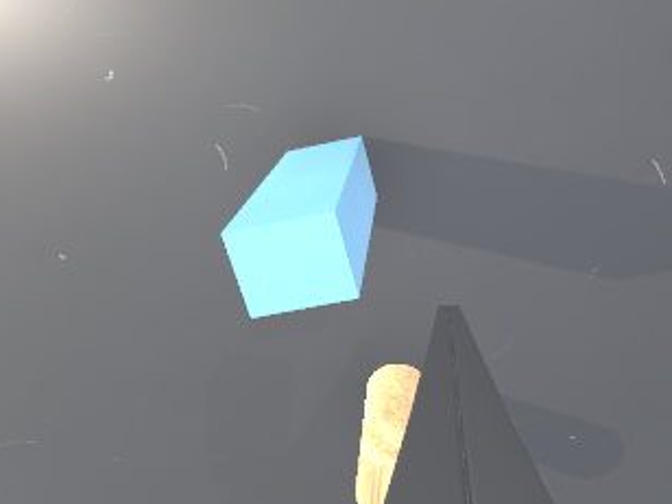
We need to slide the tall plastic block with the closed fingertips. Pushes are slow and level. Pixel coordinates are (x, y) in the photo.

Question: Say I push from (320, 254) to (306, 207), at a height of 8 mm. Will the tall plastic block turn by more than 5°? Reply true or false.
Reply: true

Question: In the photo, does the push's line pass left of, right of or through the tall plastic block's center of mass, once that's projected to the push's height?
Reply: Left of it

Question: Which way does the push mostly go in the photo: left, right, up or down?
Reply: up
